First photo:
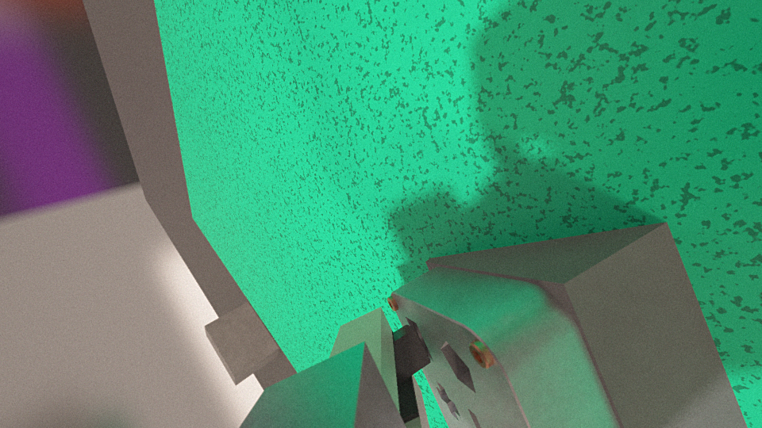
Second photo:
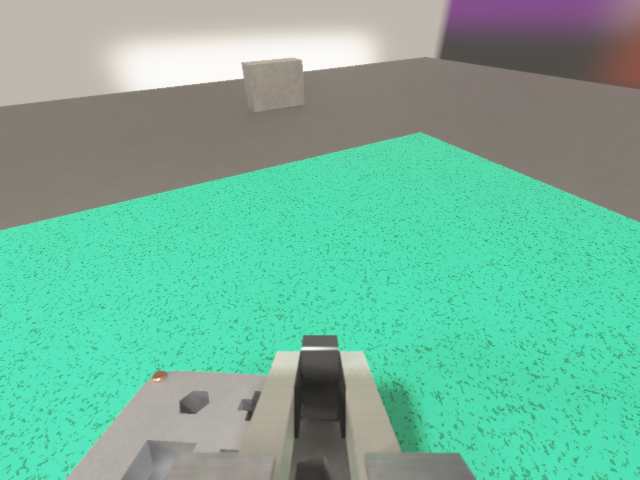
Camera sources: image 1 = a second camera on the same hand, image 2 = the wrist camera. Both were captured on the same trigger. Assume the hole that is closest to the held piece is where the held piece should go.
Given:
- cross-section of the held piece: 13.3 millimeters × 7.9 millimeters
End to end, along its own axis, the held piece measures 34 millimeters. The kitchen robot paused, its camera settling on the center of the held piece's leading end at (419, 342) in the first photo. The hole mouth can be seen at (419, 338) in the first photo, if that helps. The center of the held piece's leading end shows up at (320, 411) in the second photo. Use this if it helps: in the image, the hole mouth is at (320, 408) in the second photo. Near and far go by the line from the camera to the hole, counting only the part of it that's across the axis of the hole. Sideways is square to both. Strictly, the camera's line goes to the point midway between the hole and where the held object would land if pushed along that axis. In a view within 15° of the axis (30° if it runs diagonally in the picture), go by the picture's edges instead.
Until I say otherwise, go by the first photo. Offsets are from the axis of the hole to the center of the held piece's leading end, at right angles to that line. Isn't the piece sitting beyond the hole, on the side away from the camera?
No
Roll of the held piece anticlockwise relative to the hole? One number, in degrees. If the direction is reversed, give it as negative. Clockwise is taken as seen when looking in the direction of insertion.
3.7
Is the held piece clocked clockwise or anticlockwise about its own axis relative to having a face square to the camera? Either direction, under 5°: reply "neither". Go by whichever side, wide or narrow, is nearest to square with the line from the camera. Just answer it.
clockwise
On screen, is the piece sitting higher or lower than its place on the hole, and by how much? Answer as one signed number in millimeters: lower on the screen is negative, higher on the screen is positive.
-1.1 mm
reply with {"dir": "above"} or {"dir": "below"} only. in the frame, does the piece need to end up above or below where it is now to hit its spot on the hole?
{"dir": "above"}
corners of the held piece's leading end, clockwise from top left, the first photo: (408, 325), (415, 329), (430, 360), (422, 354)
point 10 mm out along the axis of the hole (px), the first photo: (396, 353)
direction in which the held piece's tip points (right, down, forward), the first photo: [0.86, -0.41, 0.31]
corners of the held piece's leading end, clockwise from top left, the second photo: (305, 404), (334, 404), (335, 419), (304, 419)
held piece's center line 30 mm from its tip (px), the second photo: (320, 349)
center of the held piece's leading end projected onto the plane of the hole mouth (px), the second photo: (320, 413)
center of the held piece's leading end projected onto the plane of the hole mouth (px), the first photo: (421, 340)
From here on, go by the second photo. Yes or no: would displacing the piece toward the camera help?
No
